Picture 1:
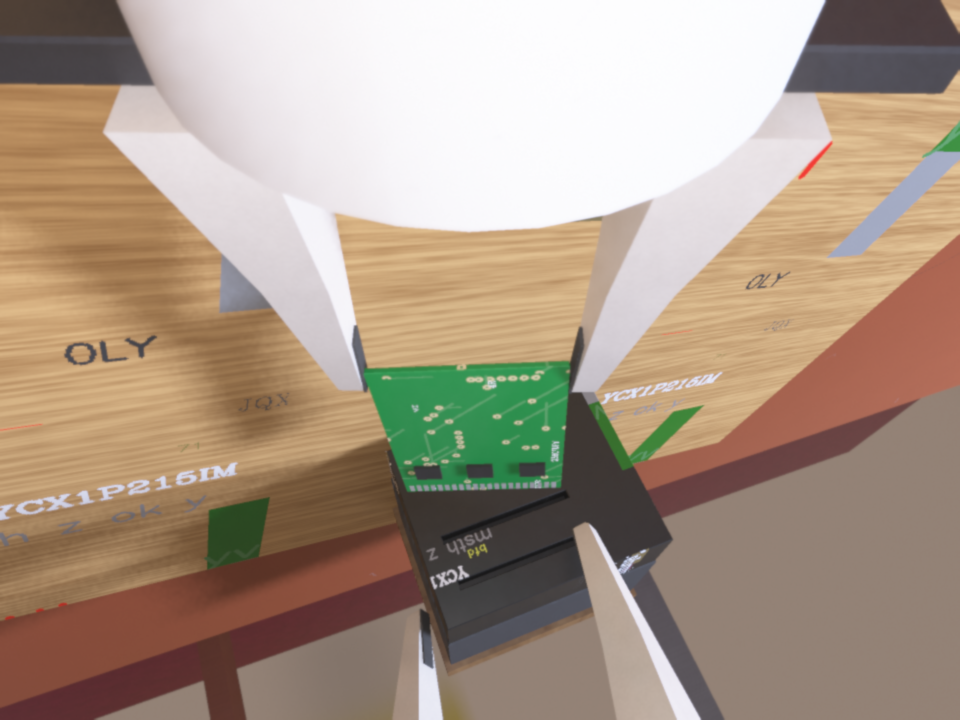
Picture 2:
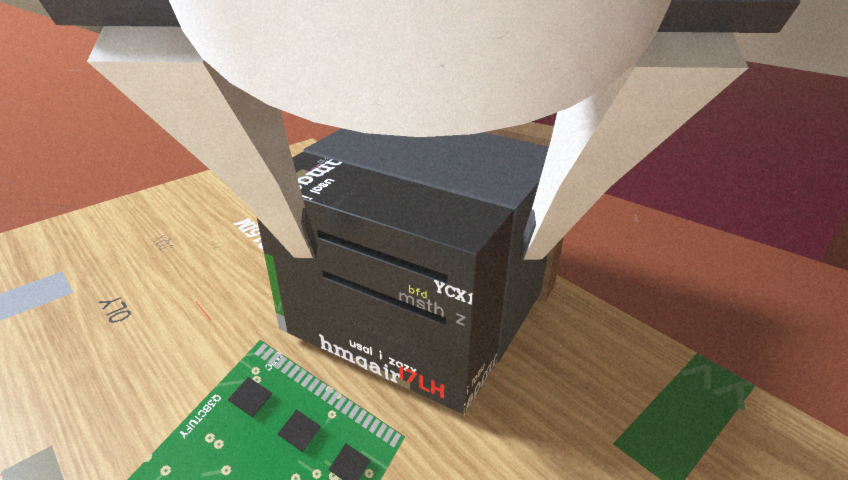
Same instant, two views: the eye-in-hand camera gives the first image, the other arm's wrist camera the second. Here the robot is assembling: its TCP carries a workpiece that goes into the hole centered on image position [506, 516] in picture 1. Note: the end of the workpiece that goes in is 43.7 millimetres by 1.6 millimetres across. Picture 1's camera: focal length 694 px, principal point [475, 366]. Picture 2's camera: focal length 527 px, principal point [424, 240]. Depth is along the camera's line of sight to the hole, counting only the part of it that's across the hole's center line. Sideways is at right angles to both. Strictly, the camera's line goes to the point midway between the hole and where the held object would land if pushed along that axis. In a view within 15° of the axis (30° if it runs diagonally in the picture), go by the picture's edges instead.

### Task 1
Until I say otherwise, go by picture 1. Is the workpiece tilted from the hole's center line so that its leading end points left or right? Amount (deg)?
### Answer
Right, 5°
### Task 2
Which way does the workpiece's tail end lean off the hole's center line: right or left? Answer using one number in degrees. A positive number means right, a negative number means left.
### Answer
-5
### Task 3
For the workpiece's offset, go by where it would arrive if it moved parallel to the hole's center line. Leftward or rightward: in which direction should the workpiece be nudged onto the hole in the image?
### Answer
Rightward
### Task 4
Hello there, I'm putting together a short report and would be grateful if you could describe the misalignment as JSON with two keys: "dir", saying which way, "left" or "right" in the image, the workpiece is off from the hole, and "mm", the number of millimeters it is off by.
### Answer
{"dir": "left", "mm": 7.9}
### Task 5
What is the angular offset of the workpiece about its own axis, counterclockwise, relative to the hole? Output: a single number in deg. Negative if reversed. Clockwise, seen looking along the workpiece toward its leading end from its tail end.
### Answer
-21
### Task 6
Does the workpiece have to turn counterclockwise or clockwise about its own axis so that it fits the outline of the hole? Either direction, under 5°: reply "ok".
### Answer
Counterclockwise
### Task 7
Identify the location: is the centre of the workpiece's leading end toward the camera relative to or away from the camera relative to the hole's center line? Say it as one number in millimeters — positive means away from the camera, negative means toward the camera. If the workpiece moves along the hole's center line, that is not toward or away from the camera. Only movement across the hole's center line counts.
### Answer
-4.2
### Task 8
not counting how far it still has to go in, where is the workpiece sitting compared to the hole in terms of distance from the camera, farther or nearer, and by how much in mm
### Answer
nearer, 4.2 mm
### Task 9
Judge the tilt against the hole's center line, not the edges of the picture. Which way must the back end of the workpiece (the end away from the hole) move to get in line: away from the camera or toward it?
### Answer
Toward it
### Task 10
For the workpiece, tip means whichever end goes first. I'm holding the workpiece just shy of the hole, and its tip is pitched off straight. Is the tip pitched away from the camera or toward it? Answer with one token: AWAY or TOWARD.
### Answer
TOWARD
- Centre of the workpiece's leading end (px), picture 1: [483, 487]
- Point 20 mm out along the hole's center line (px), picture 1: [509, 495]
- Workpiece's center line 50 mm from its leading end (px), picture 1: [470, 396]
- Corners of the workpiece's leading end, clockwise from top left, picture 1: [408, 486], [559, 482], [559, 487], [408, 491]
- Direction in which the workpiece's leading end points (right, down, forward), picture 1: [0.07, 0.55, 0.83]
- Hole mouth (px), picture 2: [380, 296]
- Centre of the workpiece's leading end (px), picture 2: [331, 388]
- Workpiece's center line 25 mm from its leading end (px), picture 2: [265, 475]
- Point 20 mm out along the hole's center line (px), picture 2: [340, 336]
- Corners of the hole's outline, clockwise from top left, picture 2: [321, 270], [445, 318], [445, 325], [322, 277]
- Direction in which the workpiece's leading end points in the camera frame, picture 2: [0.44, -0.56, 0.70]
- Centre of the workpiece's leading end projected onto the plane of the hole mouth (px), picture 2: [405, 306]
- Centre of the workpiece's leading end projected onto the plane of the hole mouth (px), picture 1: [481, 525]
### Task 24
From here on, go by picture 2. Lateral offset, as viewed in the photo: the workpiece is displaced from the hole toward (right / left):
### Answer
Right
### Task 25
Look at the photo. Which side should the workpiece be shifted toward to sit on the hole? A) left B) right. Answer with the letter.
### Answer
A
